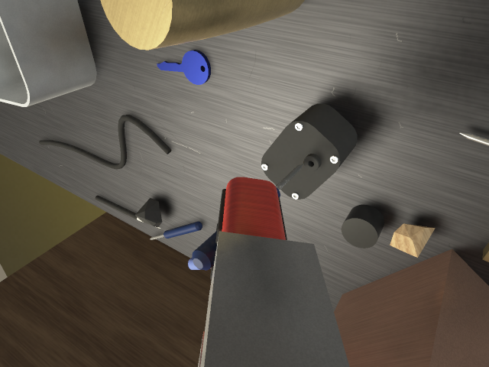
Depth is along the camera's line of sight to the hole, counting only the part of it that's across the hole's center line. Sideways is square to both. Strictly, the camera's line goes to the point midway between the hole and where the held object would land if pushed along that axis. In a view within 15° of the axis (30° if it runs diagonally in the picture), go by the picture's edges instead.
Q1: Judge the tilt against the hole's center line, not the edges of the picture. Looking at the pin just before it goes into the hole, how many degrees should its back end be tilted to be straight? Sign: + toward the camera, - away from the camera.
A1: -4°
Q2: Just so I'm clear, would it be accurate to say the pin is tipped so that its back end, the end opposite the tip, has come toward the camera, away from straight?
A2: Yes
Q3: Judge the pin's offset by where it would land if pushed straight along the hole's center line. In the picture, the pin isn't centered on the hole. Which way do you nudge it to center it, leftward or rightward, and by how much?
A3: Rightward, 3.2 mm
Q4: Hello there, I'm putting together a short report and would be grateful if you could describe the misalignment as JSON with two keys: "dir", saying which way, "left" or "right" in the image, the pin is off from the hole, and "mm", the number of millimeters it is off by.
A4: {"dir": "left", "mm": 3.2}
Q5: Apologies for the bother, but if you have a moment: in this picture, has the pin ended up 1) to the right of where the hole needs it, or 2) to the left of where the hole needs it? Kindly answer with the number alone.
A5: 2
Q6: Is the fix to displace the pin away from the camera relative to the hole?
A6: No
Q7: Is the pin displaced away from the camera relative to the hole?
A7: Yes
